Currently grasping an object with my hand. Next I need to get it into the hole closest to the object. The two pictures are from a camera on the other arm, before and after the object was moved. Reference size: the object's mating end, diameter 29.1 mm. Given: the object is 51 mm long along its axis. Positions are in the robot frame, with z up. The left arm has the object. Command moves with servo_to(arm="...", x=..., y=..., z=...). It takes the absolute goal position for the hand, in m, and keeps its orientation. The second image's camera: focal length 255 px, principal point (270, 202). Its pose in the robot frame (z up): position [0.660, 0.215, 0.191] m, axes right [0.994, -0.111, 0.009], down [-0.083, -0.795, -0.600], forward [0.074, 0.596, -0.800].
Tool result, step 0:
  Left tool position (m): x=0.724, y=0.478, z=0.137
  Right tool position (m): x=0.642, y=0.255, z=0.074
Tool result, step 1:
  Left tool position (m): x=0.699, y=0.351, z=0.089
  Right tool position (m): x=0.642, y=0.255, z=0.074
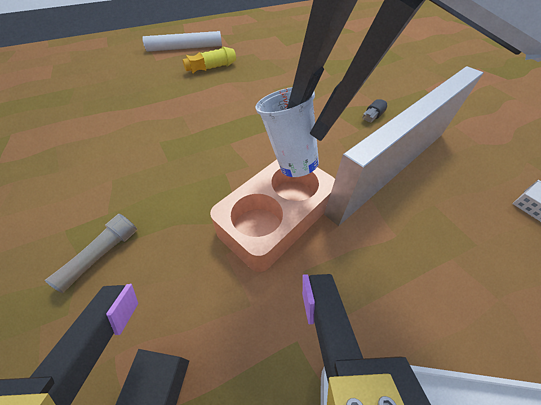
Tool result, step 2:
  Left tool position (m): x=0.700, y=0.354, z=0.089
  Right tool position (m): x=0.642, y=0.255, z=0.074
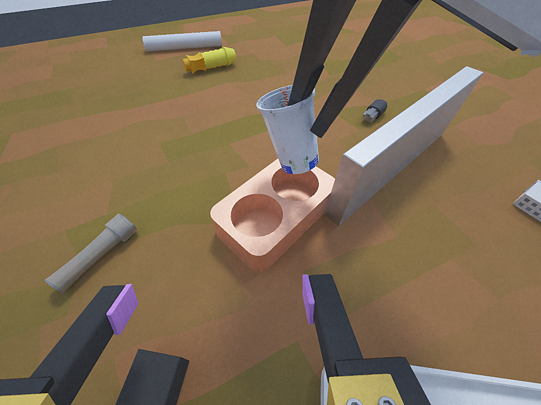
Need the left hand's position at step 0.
x=0.724, y=0.478, z=0.137
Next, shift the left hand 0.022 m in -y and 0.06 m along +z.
servo_to(arm="left", x=0.700, y=0.332, z=0.149)
